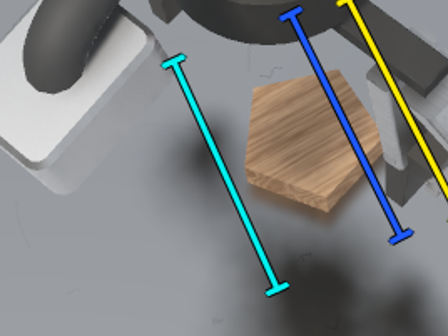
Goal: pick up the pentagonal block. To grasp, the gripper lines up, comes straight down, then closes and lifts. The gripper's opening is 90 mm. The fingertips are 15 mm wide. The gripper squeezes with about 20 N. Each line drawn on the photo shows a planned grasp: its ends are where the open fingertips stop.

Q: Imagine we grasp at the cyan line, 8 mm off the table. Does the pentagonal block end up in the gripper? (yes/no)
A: no
